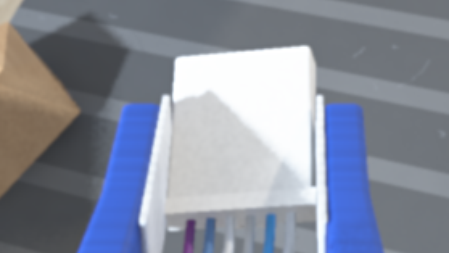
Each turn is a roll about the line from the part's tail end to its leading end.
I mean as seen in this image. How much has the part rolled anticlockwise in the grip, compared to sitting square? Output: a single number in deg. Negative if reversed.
10
